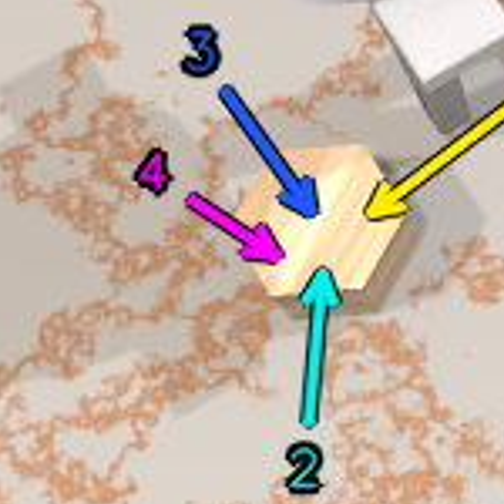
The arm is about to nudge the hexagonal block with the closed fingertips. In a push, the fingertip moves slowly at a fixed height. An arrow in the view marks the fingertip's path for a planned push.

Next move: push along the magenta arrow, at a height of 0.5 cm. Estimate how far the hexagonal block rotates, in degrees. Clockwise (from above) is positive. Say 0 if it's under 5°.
-25

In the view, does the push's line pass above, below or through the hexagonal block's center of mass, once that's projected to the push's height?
Below it

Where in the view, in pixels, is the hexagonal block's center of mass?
(327, 232)

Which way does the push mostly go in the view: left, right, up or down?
right

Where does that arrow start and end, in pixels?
From (191, 199) to (275, 255)
